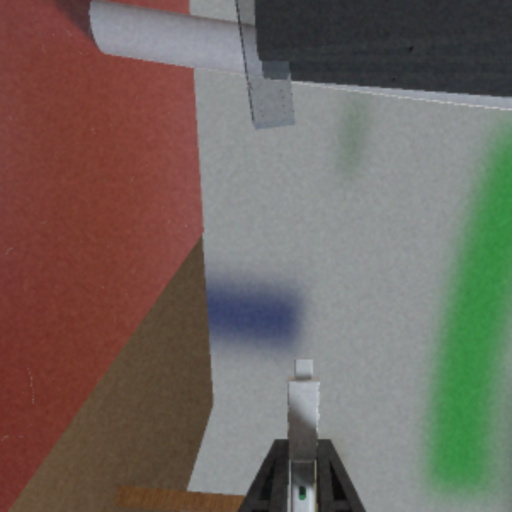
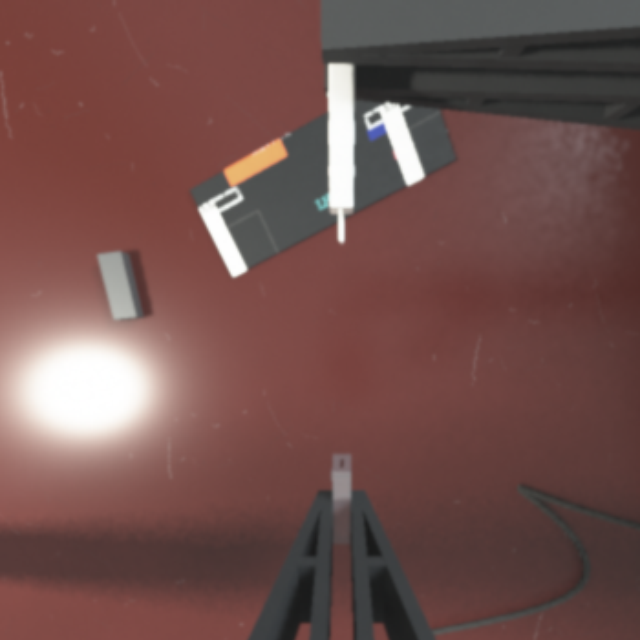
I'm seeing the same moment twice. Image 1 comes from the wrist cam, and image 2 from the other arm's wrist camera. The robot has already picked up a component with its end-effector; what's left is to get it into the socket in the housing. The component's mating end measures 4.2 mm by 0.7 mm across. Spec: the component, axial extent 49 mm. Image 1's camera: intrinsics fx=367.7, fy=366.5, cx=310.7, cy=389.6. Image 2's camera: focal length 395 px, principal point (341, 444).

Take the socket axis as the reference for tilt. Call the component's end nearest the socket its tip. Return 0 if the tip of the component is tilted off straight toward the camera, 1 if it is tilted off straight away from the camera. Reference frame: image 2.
0
